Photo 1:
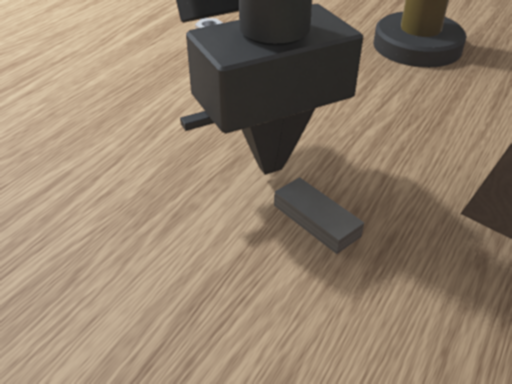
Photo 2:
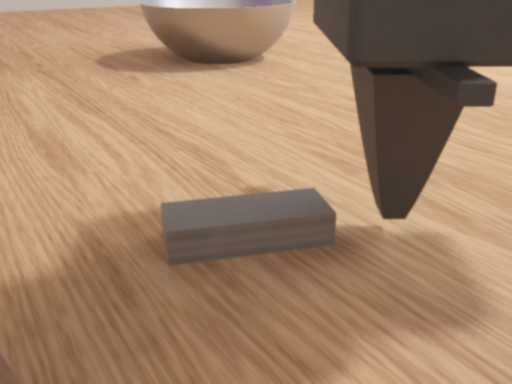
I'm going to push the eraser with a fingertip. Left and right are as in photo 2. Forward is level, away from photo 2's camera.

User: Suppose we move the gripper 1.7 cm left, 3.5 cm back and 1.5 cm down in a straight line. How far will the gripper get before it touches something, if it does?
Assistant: About 2.2 cm
